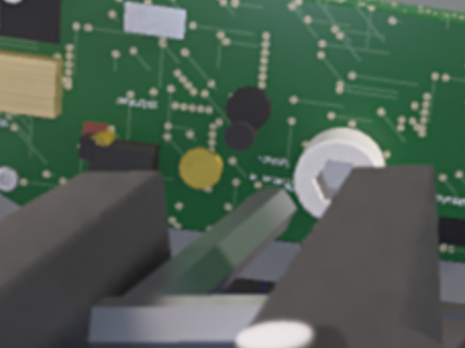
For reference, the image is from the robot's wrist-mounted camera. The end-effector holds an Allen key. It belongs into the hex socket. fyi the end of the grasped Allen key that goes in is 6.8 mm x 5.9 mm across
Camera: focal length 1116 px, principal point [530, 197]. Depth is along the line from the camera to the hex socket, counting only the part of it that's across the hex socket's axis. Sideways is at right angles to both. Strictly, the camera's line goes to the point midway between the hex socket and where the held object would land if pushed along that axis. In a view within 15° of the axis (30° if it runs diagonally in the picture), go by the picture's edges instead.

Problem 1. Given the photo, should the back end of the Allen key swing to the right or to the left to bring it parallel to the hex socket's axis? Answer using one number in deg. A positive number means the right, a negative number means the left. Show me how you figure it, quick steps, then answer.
Leading end at [274, 207]
50 mm back along its center line: [146, 320]
If it were straight, that would be at [207, 344]
The difference has a component of 66.2 px to the left
At about 10.09 px/mm, that's 66.2 / 10.09 = 6.6 mm
Its back end leans asin(6.6 / 50) = 8° that way, so its leading end points to the right
Answer: 8
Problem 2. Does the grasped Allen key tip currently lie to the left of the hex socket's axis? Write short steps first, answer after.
Leading end at [274, 207], hex socket at [338, 182]
Gap along the axis ≈ 18.1 mm
Pushed straight in, it lands at [289, 176]
Its miss has a component of 47.6 px to the left
Scale that way ≈ 6.3 px/mm
Offset = 47.6 / 6.3 = 7.6 mm
Answer: yes
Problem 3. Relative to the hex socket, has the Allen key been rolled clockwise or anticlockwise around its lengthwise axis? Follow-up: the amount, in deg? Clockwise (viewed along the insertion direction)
10 deg anticlockwise
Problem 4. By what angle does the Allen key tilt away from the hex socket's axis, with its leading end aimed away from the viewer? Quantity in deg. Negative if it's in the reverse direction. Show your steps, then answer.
Leading end at [274, 207]
50 mm back along its center line: [146, 320]
If it were straight, that would be at [207, 344]
The difference has a component of 0.6 px toward the viewer
At about 9.05 px/mm, that's 0.6 / 9.05 = 0.1 mm
Its back end leans asin(0.1 / 50) = 0° that way
Answer: 0
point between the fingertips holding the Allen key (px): [264, 265]
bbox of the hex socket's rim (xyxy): [315, 161, 360, 203]
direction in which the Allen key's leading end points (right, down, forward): [0.04, -0.22, 0.97]
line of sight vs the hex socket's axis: 16 deg
